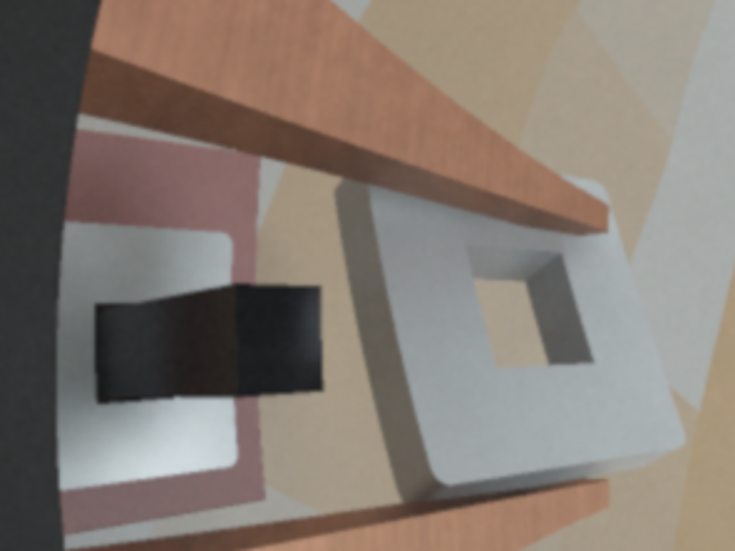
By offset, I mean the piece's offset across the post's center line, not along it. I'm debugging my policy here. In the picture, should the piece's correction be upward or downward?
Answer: Upward
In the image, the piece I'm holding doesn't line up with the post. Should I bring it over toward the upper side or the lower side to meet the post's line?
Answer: upper
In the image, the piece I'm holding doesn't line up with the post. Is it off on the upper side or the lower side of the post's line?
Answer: lower
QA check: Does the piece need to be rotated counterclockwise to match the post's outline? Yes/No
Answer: Yes
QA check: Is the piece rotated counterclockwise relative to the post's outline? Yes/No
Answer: No
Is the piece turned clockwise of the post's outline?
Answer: Yes.
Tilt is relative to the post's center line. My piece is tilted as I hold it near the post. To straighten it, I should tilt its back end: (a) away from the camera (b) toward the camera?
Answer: a
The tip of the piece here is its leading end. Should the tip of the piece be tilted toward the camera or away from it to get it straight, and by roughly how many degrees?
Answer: Toward the camera, 8°
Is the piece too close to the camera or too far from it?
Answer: Too far
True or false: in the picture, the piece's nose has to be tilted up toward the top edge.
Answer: True
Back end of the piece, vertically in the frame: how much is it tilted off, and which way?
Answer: 23°, up
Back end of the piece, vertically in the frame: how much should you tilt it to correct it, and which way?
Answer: 23°, down
